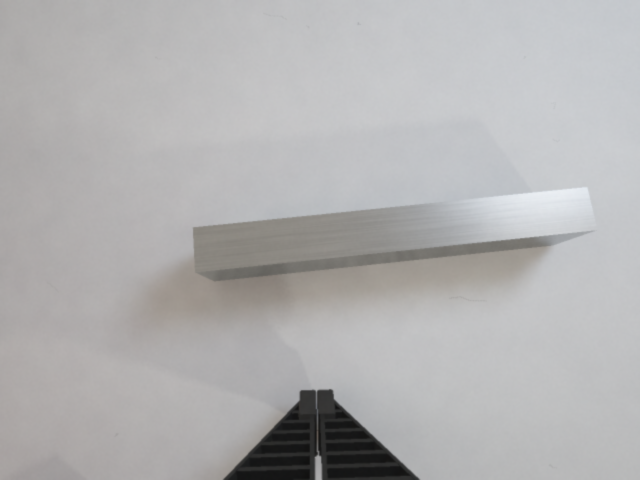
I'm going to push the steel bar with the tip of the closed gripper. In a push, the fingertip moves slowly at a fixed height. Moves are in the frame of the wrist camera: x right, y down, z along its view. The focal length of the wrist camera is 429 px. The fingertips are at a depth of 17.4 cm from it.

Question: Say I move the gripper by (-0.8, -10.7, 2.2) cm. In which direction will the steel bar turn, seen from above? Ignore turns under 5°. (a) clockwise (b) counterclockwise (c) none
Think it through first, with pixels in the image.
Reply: The push goes from (317, 410) to (300, 156).
In the image, it goes mostly up.
The center of mass is at (389, 237). Projected to the push's height, it's at (386, 240).
The push's line passes left of the center of mass.
Pushing up, left of the center of mass, turns it clockwise.
Answer: a
